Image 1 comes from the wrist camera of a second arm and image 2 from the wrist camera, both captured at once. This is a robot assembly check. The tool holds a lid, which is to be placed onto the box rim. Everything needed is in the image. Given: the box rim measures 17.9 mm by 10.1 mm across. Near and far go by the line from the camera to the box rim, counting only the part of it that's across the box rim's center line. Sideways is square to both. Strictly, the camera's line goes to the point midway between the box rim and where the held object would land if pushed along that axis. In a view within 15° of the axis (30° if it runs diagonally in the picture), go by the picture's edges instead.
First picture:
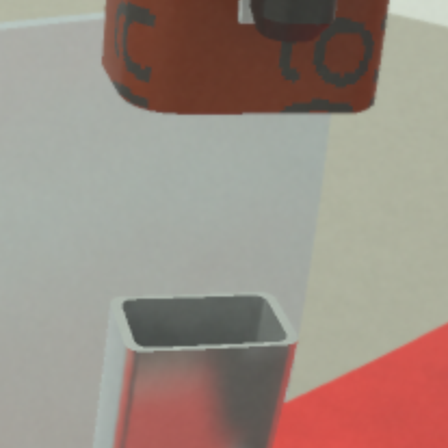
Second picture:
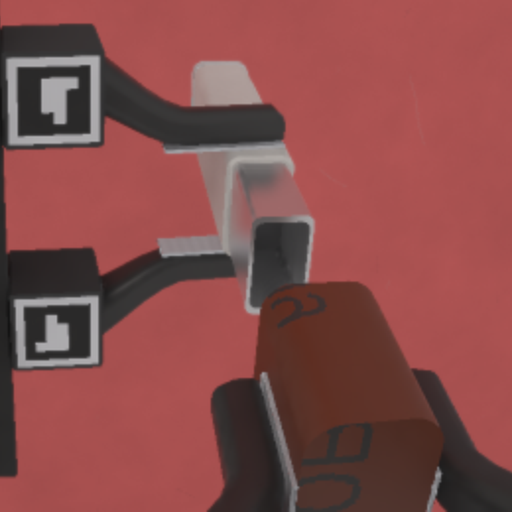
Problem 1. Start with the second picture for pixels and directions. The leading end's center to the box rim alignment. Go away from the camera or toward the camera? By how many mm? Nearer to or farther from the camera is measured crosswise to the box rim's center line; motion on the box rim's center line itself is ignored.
0 mm

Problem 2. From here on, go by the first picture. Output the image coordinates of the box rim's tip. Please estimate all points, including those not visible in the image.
[203, 320]

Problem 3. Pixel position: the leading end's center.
[237, 83]

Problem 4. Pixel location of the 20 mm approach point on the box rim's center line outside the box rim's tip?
[230, 135]

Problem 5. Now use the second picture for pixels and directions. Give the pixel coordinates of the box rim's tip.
[279, 266]

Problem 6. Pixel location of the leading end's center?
[311, 354]

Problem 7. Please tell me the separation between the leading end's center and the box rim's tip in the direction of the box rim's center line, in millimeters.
25

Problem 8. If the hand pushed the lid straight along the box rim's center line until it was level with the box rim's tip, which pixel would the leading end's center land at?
[279, 266]

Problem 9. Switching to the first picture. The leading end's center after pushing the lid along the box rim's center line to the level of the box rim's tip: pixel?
[203, 320]
